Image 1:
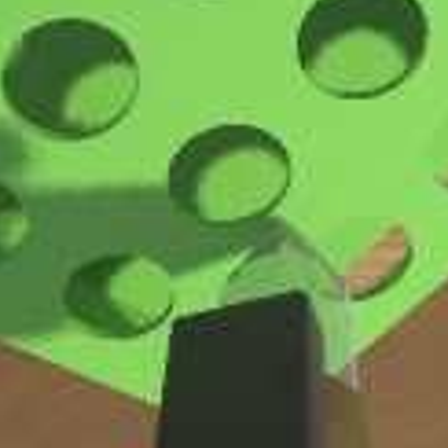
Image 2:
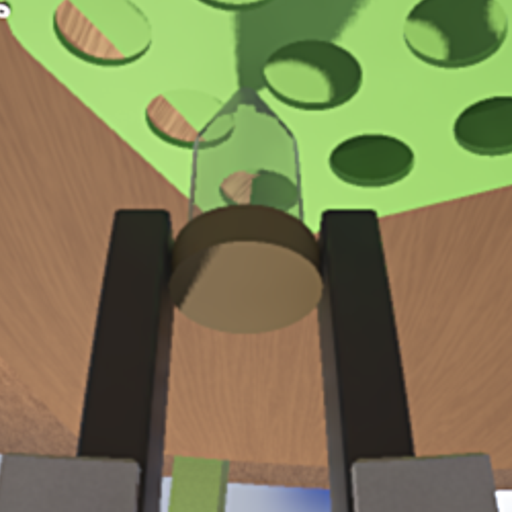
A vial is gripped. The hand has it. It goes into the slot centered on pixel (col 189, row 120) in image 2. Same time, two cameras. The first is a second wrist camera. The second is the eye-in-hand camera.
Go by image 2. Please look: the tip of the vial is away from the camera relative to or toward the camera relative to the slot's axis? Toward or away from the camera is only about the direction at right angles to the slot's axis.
Toward
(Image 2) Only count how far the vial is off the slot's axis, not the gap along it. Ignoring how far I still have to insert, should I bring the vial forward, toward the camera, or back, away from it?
I should bring it back.
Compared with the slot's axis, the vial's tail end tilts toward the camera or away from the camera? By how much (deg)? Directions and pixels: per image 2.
Toward, 11 degrees
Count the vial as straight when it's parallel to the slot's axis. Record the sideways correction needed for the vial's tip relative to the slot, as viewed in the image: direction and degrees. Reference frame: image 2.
Right, 3°
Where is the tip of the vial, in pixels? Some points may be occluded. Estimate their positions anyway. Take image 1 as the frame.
(285, 235)
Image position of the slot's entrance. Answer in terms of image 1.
(359, 260)
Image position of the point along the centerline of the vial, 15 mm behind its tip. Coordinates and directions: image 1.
(285, 278)
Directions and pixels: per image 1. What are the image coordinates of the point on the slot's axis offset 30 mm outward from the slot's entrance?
(394, 350)
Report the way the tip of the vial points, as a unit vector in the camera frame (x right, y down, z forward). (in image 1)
[0.00, -0.74, 0.68]
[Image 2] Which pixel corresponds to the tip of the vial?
(245, 96)
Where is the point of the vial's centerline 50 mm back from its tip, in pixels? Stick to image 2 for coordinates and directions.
(245, 233)
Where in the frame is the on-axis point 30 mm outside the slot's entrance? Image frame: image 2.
(174, 205)
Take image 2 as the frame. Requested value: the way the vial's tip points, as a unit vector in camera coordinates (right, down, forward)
[0.00, -0.74, 0.68]
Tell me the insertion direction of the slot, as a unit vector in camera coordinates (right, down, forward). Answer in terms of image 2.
[0.08, -0.84, 0.54]
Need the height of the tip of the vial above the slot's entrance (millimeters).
2 mm
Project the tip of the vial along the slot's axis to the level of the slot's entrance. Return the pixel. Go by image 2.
(246, 90)
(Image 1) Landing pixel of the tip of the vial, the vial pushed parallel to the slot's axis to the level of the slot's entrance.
(283, 228)
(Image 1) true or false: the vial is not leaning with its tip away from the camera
false
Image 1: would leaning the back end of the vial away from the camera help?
yes
